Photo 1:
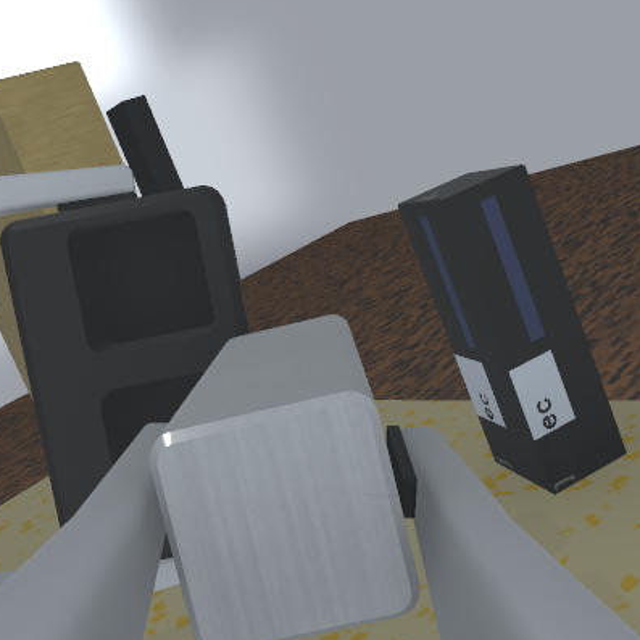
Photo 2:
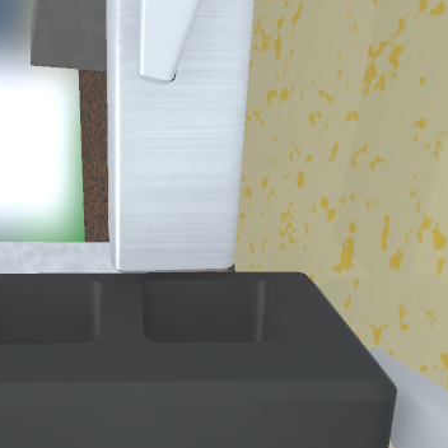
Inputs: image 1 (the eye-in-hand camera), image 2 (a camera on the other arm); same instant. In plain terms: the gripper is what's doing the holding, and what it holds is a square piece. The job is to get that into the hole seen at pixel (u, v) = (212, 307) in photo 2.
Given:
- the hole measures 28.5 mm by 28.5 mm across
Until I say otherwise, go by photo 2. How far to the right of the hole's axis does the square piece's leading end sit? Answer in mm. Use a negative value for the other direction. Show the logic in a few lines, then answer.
Tip at (167, 248), hole at (212, 307)
Gap along the axis ≈ 2.2 mm
Pushed straight in, it lands at (166, 256)
Its miss has a component of 46.7 px to the left
Scale that way ≈ 4.48 px/mm
Offset = 46.7 / 4.48 = 10.4 mm
Answer: -10.4
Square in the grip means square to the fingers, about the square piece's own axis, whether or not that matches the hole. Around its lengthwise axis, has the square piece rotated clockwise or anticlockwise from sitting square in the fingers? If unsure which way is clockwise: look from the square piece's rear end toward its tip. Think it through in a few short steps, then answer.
Across its tip, its midline runs from (114, 249) to (218, 246)
Square in the fingers, that would run from (115, 243) to (219, 252)
So it's rolled about 15° anticlockwise
Answer: Anticlockwise
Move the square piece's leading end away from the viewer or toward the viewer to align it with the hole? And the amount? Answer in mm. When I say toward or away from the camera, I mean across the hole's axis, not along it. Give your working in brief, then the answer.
Photo 2: tip at (167, 248), hole at (212, 307)
Photo 1: tip at (297, 387), hole at (173, 442)
Let g be the gap along the axis, d the offset away from photo 2's camera, and s the offset to the right in photo 2
s ≈ -10.4 mm
In photo 2 it looks 13.8 mm out along the axis: 0.9 g + 0.43 d + 0.02 s = 13.8
In photo 1 it looks 21.4 mm across the axis (right is positive): 0.91 d + 0.41 s = 21.4
Solving: g = 2.1 mm, d = 28.2 mm
Answer: Toward, 28.2 mm
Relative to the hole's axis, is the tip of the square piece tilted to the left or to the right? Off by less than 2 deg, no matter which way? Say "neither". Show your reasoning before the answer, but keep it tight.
Tip at (167, 248)
30 mm back along its center line: (170, 128)
If it were straight, that would be at (169, 126)
The difference has a component of 1.8 px to the right
At about 4.36 px/mm, that's 1.8 / 4.36 = 0.4 mm
Its rear end leans asin(0.4 / 30) = 1° that way, so its tip points to the left
Answer: neither
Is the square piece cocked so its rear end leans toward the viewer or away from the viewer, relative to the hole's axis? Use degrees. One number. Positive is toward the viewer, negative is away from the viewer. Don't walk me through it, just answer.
5
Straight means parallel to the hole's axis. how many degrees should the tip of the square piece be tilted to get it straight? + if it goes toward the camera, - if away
+5°
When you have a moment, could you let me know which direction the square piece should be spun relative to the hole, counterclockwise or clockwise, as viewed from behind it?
Clockwise
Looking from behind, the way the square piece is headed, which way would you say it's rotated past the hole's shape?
Counterclockwise.
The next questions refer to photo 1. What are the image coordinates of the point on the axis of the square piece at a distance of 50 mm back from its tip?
(290, 458)
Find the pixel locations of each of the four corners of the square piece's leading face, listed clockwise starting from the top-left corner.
(226, 344), (341, 317), (368, 430), (254, 456)
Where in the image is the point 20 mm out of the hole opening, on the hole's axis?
(163, 470)
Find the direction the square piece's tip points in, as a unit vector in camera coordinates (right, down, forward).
[0.04, -0.06, 1.00]
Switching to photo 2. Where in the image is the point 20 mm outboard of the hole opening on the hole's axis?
(216, 211)
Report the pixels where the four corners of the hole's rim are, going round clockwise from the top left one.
(139, 280), (266, 279), (304, 341), (144, 343)
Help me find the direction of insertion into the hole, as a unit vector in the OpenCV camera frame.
[0.00, 0.96, 0.29]
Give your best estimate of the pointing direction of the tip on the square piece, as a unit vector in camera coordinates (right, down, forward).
[-0.01, 0.93, 0.37]
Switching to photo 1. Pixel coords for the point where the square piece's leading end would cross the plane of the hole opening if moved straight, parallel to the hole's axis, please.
(296, 385)
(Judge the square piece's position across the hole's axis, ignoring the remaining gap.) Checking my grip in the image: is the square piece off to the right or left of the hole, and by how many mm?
Right, 27.3 mm
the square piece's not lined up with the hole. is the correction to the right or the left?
to the left
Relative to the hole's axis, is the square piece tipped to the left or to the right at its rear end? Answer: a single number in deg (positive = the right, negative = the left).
-5
